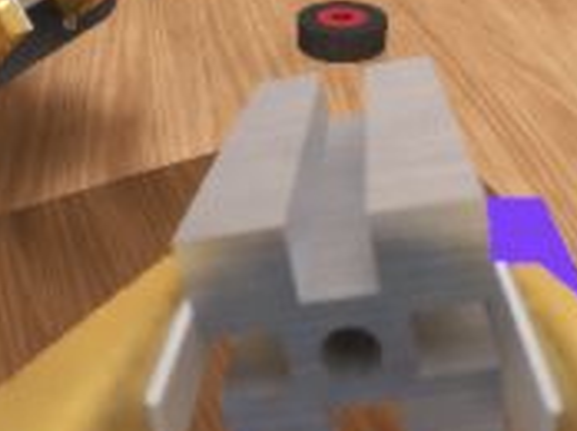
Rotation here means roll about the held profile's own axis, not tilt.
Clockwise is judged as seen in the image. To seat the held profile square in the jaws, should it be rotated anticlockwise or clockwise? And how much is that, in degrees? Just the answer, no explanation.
clockwise, 11°
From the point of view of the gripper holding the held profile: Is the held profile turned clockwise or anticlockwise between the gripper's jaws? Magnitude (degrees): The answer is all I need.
anticlockwise, 11°
